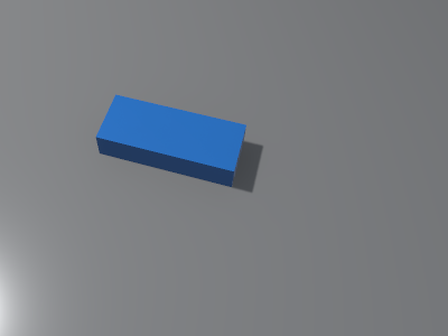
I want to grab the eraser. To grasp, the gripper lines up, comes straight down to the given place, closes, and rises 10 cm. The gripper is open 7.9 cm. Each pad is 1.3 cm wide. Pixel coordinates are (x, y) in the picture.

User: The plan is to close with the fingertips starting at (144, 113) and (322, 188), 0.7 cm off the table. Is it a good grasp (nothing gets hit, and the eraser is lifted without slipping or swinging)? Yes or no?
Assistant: No
